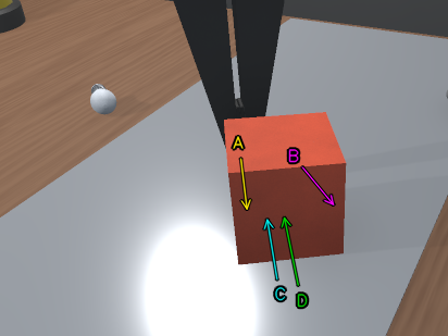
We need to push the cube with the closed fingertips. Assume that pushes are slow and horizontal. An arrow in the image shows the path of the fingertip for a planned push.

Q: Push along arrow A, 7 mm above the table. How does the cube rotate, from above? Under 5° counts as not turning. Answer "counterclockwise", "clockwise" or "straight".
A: counterclockwise
